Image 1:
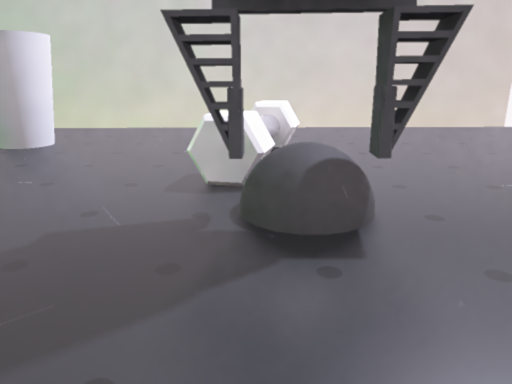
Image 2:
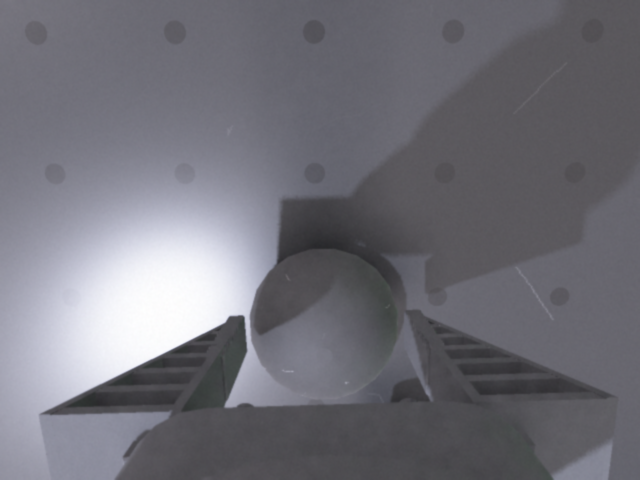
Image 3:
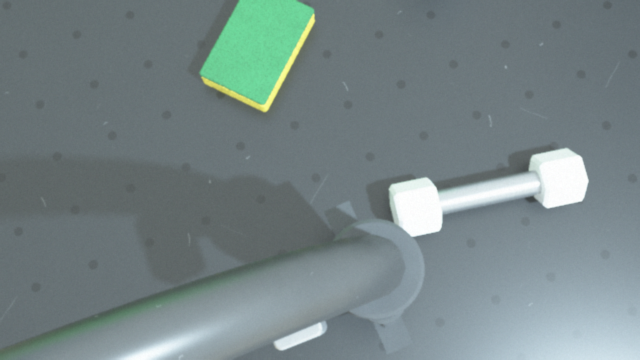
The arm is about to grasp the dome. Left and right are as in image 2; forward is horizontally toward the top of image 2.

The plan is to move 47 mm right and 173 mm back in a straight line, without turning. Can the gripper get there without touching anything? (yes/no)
no
